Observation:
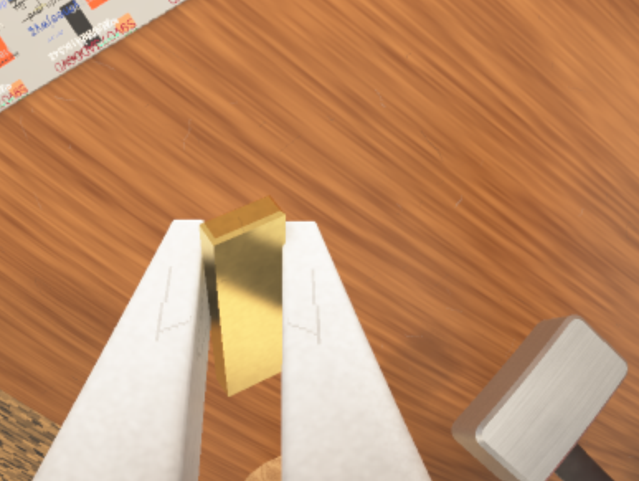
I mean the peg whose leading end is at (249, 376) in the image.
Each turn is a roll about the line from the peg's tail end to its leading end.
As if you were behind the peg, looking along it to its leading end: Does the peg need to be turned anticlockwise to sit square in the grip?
no
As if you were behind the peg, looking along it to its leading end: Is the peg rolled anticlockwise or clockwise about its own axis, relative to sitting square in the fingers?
anticlockwise
